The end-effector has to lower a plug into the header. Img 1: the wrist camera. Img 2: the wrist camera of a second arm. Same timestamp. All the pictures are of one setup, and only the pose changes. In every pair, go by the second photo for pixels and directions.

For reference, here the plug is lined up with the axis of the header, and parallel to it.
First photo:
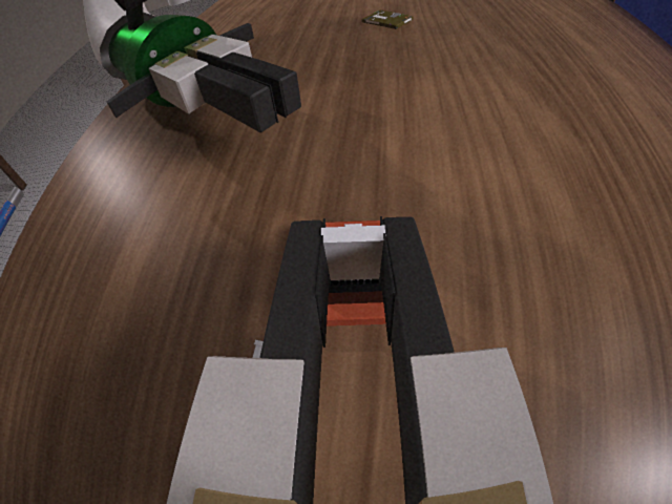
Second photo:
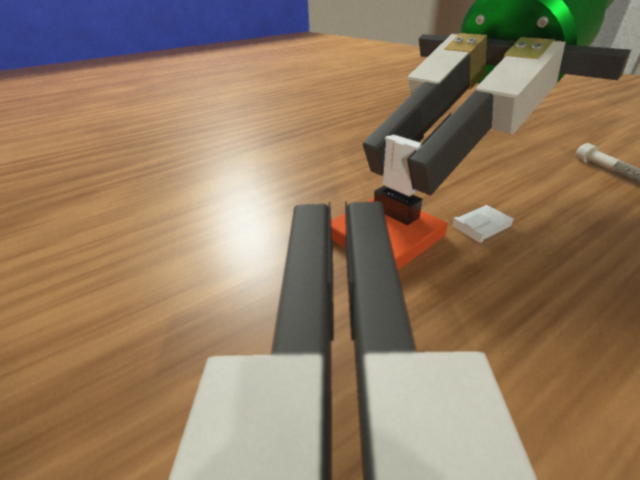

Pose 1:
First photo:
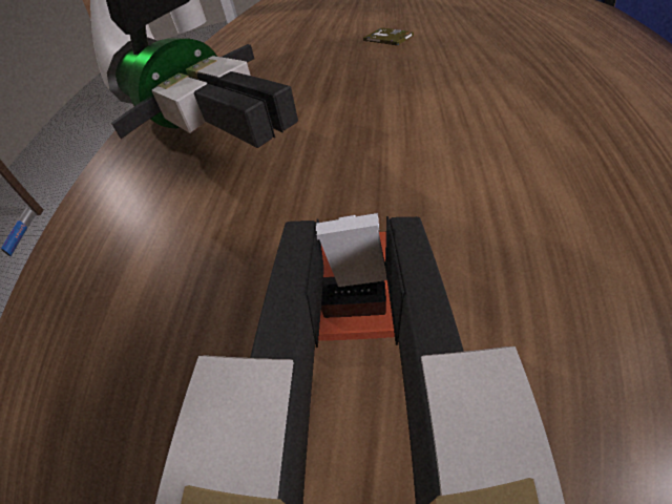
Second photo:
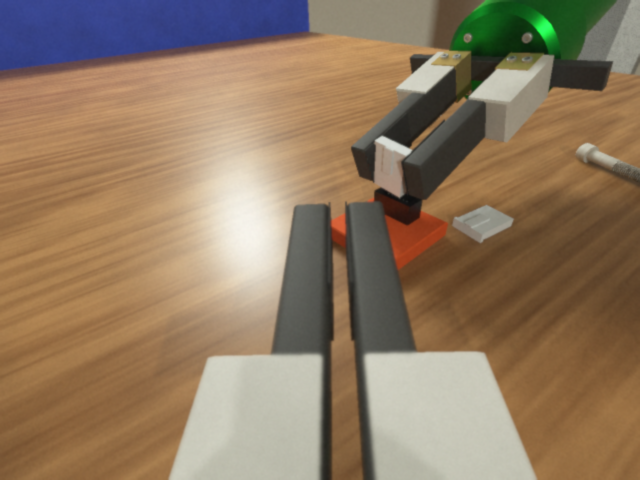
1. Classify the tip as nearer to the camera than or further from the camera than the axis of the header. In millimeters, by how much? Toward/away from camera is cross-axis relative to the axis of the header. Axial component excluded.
1 mm further
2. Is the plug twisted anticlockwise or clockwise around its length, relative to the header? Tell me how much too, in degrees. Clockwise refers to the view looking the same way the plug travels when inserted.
0 degrees
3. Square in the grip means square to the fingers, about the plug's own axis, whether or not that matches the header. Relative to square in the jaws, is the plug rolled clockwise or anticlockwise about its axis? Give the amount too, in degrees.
1 degree clockwise
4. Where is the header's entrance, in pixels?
(398, 194)
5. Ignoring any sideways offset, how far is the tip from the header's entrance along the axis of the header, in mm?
3 mm

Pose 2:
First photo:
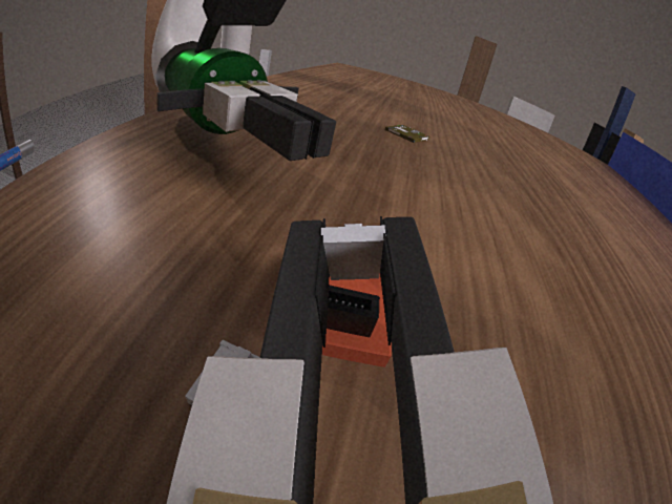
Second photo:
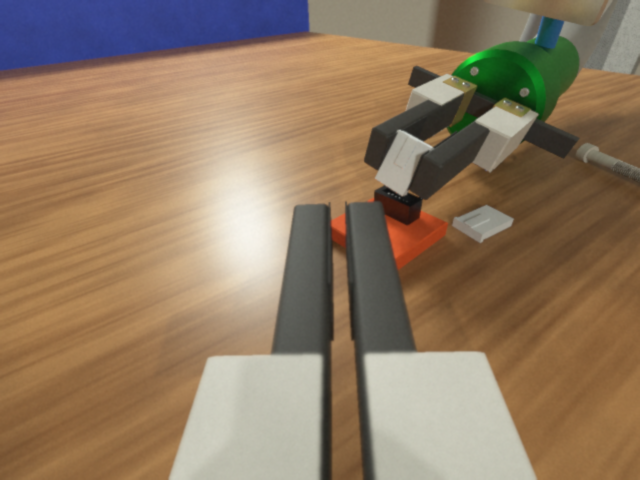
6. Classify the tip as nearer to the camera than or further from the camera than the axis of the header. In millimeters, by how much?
5 mm nearer
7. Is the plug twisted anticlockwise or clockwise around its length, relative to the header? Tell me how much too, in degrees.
9 degrees anticlockwise
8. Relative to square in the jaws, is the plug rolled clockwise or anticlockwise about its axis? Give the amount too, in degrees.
0 degrees
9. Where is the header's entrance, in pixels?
(398, 194)
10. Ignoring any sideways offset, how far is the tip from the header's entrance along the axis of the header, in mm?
7 mm

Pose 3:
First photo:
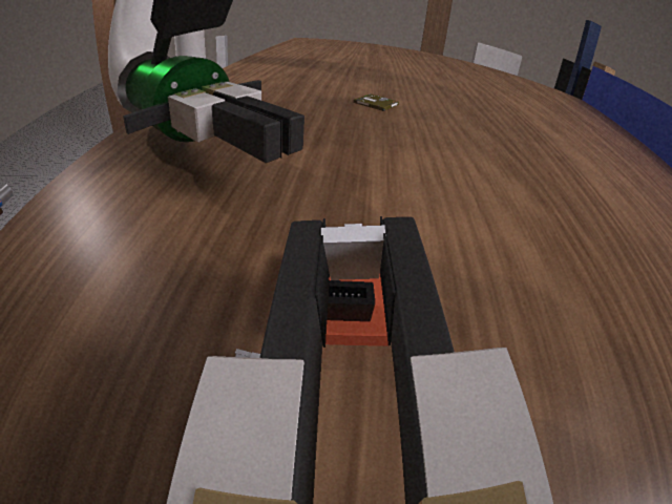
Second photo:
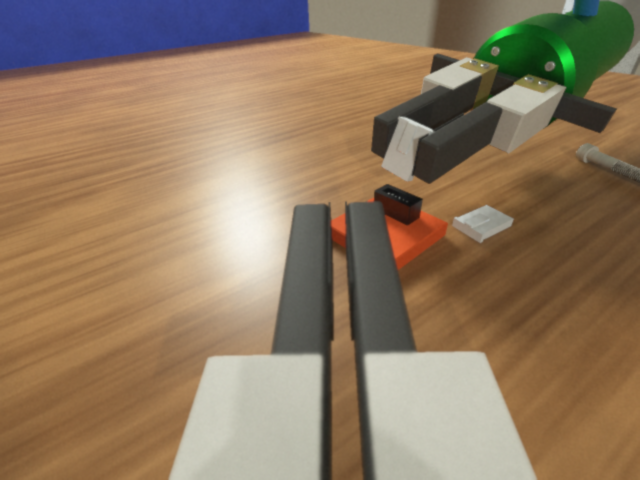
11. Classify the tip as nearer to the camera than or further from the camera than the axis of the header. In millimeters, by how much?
2 mm further
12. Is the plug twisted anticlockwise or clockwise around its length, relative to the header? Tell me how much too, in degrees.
0 degrees
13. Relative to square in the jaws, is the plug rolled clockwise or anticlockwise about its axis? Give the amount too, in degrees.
0 degrees
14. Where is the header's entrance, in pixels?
(398, 194)
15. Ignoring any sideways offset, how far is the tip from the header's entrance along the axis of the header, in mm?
11 mm

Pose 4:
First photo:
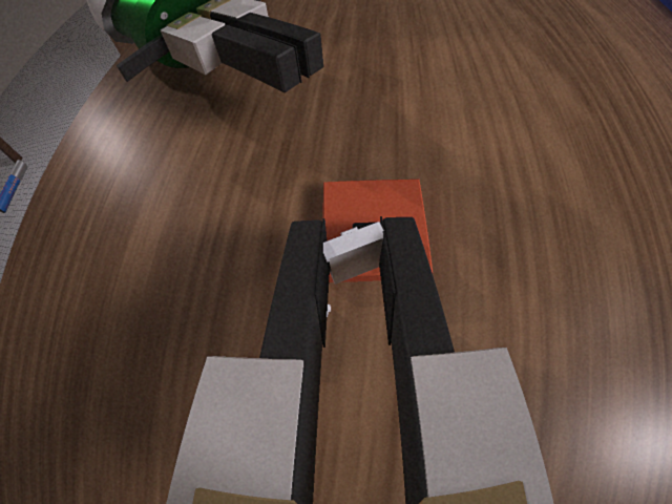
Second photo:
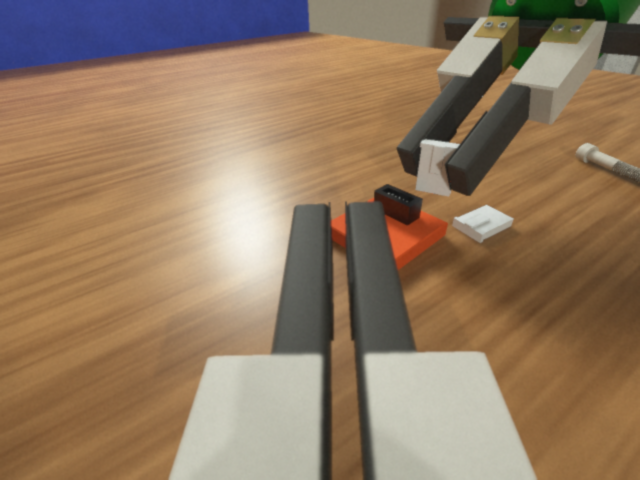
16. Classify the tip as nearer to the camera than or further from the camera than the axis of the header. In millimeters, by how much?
6 mm further
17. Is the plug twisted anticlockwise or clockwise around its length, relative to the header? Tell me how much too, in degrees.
20 degrees anticlockwise
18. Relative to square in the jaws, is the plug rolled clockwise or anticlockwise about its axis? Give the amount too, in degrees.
20 degrees anticlockwise
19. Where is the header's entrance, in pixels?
(398, 194)
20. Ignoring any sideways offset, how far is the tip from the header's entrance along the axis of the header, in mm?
1 mm
